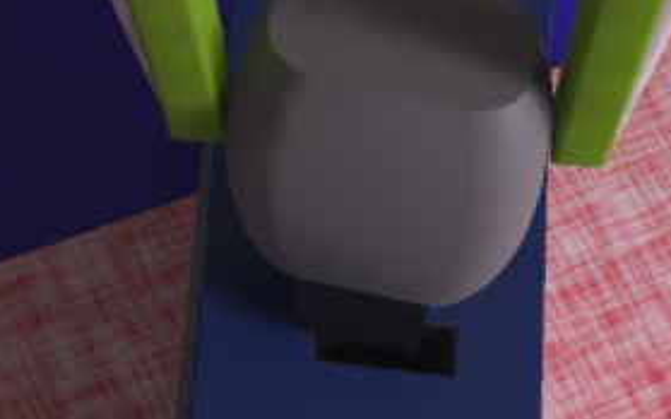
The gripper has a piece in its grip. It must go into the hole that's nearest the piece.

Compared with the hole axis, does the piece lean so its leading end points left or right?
right
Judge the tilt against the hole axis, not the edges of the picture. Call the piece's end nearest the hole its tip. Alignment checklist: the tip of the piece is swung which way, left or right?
right
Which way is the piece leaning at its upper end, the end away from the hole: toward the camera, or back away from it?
Back away from it
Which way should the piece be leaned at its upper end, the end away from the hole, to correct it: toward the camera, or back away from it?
Toward the camera
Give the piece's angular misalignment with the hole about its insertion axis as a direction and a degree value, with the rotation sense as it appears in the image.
clockwise 8.5 deg
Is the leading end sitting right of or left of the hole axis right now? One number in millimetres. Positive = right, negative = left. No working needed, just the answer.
-3
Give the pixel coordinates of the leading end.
(366, 292)
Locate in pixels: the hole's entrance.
(387, 302)
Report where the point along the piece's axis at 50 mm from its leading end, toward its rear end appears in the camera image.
(404, 36)
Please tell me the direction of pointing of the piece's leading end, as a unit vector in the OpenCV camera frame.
[-0.12, 0.38, 0.92]
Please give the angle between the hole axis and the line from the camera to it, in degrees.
27.1°
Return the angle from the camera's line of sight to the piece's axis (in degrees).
33.6°
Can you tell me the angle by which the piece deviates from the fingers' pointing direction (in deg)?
13.9°
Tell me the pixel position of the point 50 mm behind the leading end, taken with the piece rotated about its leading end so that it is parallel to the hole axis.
(444, 92)
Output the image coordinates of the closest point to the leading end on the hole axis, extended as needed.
(391, 295)
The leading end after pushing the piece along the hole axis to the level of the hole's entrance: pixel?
(363, 299)
